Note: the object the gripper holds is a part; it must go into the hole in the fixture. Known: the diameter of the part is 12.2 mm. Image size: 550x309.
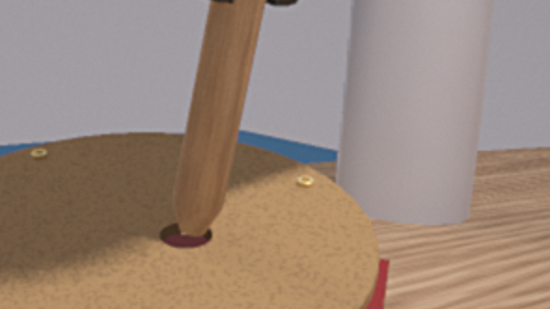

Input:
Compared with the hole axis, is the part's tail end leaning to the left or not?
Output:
No
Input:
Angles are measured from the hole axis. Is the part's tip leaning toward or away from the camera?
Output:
It's leaning toward the camera.
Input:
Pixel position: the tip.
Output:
(192, 231)
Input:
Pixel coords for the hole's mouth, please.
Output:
(186, 235)
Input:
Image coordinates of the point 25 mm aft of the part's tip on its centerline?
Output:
(211, 133)
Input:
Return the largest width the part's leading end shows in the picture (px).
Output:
25
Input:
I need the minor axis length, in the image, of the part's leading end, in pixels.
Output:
9
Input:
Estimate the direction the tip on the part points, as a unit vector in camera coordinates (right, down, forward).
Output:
[-0.18, 0.88, 0.45]
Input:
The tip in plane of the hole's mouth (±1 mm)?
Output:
Yes
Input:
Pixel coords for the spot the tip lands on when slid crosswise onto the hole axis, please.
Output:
(186, 231)
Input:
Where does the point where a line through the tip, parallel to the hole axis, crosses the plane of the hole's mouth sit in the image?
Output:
(192, 234)
